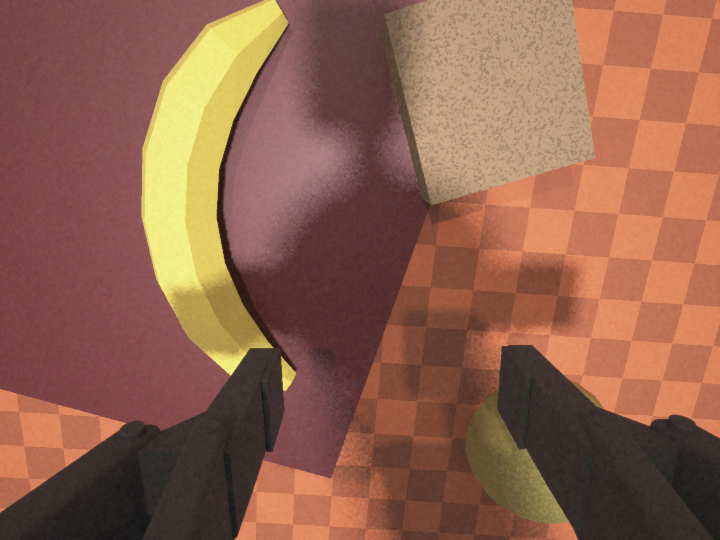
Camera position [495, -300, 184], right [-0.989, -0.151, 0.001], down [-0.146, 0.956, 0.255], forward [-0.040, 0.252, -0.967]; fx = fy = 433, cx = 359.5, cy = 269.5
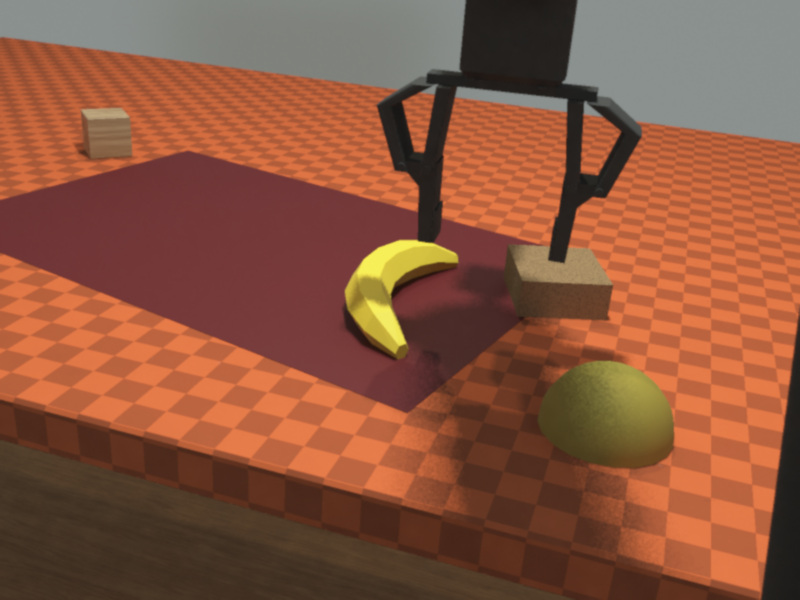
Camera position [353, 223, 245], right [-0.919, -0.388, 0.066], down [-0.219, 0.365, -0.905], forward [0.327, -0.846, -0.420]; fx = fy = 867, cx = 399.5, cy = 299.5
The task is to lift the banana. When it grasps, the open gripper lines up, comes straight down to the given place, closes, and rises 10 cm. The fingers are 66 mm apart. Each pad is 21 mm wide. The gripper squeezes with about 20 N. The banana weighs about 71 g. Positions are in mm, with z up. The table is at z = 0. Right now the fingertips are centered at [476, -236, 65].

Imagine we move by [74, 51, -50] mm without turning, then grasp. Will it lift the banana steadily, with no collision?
No

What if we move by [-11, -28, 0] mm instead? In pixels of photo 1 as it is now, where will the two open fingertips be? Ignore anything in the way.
[330, 298] and [557, 295]

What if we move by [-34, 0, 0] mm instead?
[391, 395] and [606, 393]

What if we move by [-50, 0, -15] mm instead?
[435, 378] and [627, 376]
